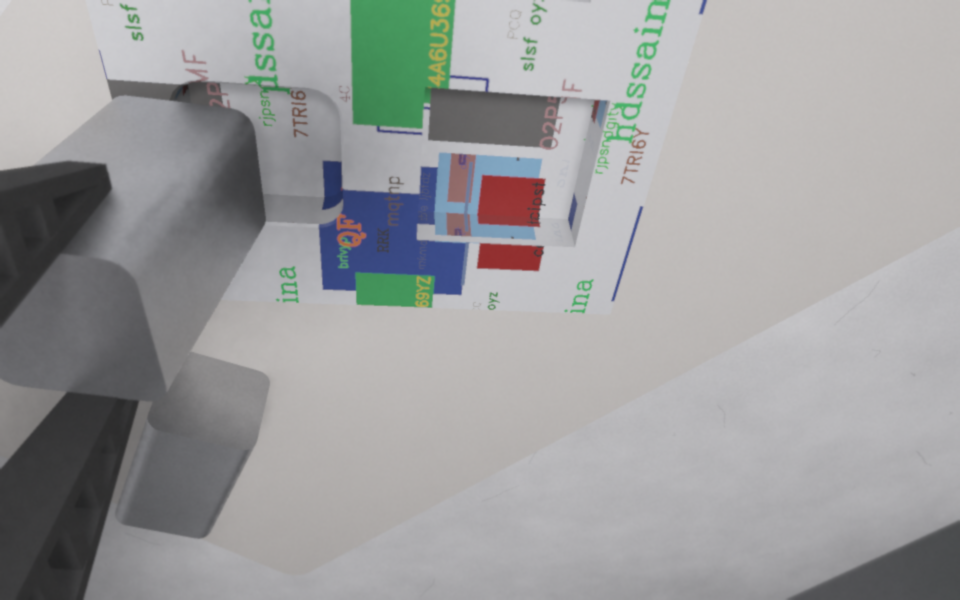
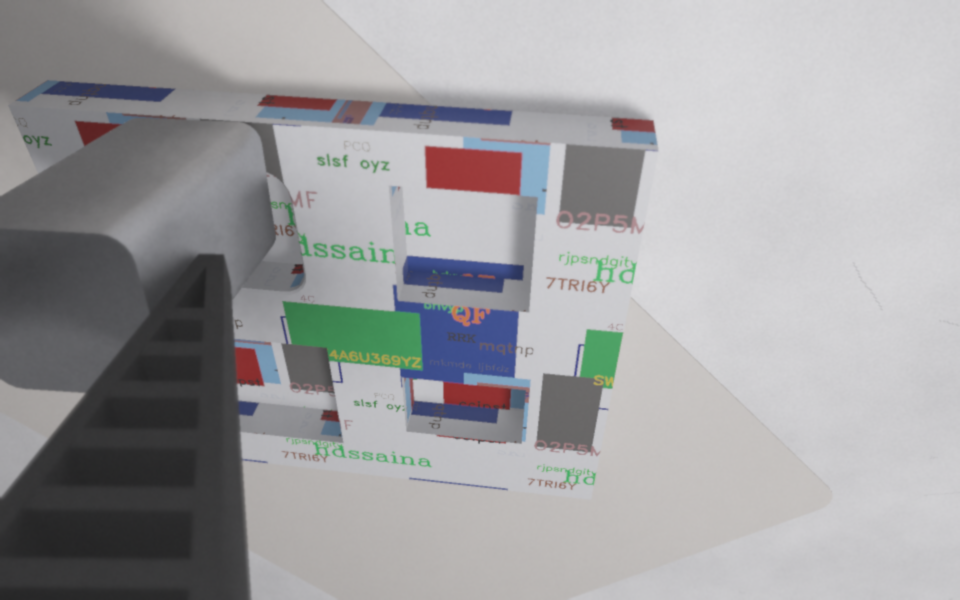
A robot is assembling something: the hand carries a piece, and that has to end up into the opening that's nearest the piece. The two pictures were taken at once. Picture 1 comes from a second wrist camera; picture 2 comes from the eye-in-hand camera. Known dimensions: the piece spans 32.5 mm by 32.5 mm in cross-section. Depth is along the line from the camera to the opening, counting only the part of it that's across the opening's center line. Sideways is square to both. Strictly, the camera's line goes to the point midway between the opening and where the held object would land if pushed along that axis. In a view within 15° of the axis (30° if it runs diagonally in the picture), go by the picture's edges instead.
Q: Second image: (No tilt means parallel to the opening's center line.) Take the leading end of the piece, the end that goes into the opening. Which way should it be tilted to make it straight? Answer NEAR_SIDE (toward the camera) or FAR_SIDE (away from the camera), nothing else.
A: NEAR_SIDE

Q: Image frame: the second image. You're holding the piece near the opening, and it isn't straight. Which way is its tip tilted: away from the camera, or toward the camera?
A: away

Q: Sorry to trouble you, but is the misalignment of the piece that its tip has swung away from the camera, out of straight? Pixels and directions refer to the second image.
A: Yes

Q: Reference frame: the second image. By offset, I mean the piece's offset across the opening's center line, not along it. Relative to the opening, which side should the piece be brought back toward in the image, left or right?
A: Right

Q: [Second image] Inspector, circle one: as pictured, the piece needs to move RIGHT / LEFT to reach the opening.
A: Right

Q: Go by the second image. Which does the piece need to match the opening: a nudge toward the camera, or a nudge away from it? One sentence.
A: It needs a nudge away from the camera.

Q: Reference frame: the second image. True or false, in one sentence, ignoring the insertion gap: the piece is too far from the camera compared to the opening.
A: False, it is not too far from the camera.
